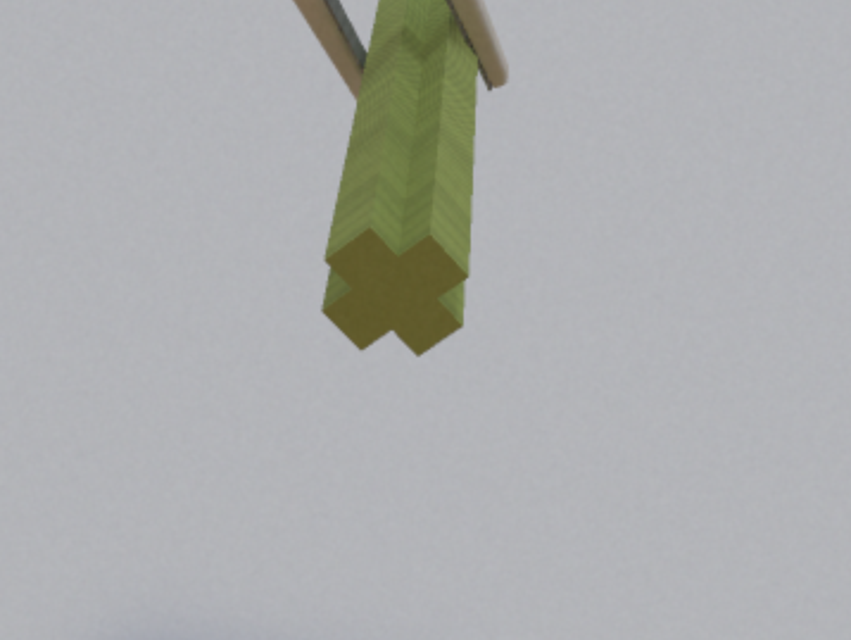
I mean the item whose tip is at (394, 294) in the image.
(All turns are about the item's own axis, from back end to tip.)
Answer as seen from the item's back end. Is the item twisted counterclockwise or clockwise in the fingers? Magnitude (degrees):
Clockwise, 15°
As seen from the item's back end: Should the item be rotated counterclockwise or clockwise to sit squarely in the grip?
Counterclockwise
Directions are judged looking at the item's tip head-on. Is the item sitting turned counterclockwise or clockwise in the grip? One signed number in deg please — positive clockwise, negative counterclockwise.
-15
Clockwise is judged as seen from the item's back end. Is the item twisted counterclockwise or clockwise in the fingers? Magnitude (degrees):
Clockwise, 15°
